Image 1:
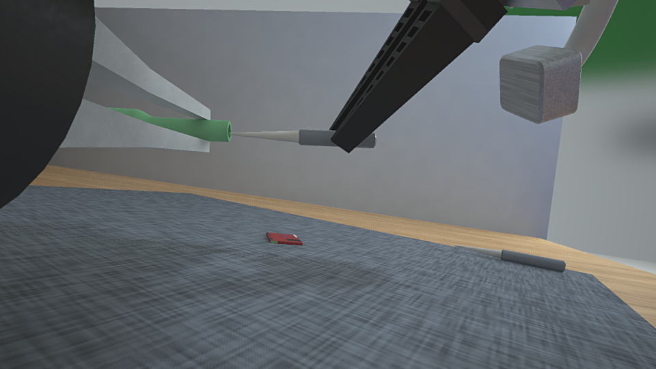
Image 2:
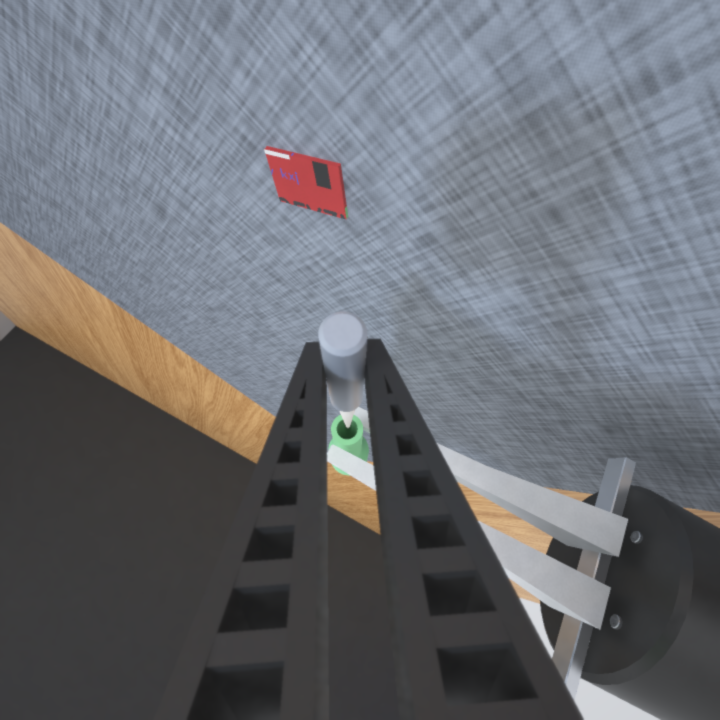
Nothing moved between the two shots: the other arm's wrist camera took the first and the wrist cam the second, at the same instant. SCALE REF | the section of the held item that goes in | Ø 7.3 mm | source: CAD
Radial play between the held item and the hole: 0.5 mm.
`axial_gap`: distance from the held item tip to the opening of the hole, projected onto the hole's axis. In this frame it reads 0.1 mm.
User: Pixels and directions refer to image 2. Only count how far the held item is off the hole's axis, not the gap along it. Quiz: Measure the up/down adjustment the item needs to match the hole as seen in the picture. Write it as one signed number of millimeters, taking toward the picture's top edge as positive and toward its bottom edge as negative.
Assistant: -1.2 mm
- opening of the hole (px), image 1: (229, 131)
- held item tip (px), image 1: (229, 133)
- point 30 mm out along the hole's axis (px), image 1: (280, 133)
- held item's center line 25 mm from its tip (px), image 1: (272, 135)
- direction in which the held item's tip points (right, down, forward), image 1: [-0.99, -0.03, -0.11]
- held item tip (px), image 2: (348, 425)
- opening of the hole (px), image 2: (347, 428)
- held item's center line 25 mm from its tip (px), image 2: (347, 410)
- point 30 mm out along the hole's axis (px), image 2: (345, 410)
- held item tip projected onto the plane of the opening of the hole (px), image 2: (348, 425)
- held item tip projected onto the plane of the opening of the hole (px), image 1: (229, 133)
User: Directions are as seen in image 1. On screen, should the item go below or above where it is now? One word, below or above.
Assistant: above
